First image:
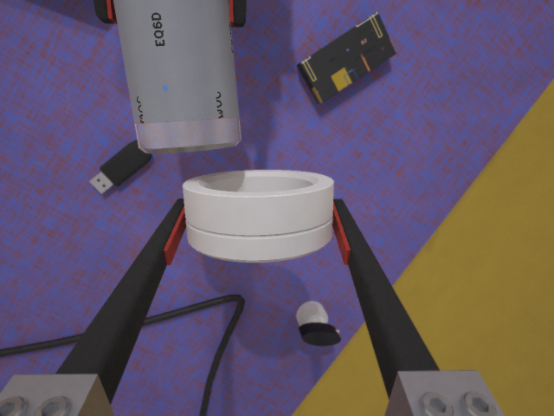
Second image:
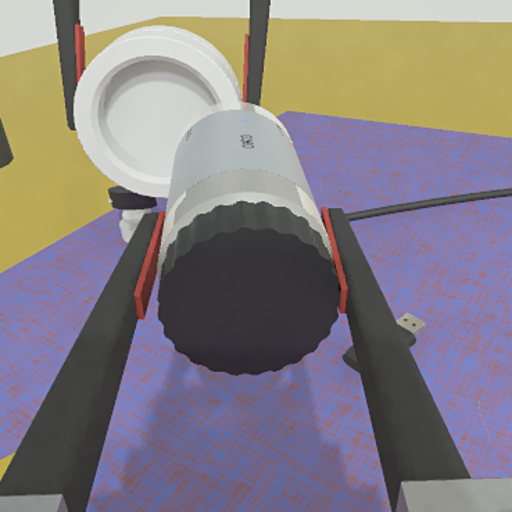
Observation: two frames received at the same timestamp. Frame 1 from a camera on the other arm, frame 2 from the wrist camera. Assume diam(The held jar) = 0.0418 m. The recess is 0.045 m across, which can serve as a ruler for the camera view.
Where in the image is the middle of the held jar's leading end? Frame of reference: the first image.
(192,147)
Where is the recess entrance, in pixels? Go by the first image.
(259,180)
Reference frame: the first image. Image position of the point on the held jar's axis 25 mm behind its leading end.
(184,85)
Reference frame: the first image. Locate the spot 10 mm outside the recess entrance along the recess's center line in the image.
(258,155)
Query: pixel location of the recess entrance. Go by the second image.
(159,123)
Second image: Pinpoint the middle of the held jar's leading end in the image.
(234,157)
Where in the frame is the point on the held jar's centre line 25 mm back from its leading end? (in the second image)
(238,187)
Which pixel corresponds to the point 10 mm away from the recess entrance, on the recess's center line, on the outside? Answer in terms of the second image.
(155,132)
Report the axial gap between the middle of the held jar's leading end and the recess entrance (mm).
13
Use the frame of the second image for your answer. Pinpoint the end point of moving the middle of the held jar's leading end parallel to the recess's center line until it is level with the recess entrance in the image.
(235,144)
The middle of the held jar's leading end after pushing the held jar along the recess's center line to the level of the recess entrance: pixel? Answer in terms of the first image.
(194,178)
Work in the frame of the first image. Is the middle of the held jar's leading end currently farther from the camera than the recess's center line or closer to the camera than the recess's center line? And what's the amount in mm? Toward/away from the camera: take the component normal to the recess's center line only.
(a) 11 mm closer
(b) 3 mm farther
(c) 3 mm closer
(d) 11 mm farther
d
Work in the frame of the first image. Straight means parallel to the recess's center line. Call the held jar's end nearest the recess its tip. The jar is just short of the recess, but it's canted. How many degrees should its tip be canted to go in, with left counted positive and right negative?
+3°
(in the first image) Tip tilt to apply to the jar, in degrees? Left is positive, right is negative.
+3°
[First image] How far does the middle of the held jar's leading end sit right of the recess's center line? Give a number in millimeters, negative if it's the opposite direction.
-27
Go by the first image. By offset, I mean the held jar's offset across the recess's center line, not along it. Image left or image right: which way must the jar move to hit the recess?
Image right
